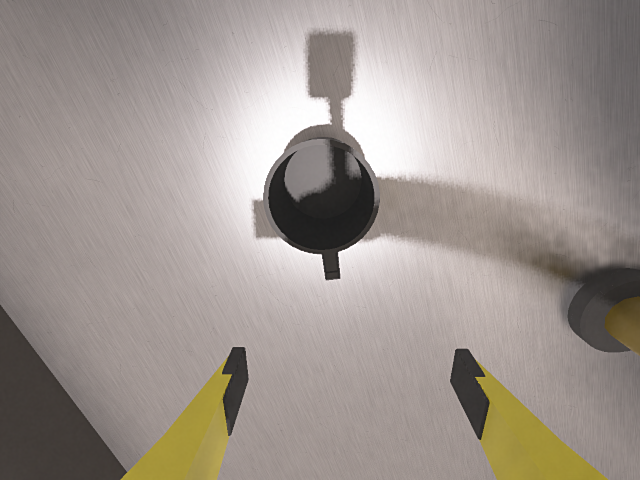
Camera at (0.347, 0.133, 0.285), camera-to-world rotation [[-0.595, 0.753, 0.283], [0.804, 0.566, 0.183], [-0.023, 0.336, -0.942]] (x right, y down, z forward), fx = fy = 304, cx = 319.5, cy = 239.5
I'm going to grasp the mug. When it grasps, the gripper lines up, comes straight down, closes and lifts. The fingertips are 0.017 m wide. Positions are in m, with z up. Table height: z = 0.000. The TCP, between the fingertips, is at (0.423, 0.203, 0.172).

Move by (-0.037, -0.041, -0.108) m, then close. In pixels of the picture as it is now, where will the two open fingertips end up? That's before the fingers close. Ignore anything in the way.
(263, 200) and (391, 200)

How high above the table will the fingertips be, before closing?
0.064 m

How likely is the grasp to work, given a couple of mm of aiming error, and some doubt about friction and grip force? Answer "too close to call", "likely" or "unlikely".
likely

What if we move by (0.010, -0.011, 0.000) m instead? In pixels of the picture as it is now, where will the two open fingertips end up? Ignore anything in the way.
(217, 366) and (420, 368)

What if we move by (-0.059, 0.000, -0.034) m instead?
(323, 244) and (509, 244)

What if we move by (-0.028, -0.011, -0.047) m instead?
(276, 265) and (440, 265)

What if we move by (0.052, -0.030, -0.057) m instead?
(190, 330) and (330, 331)
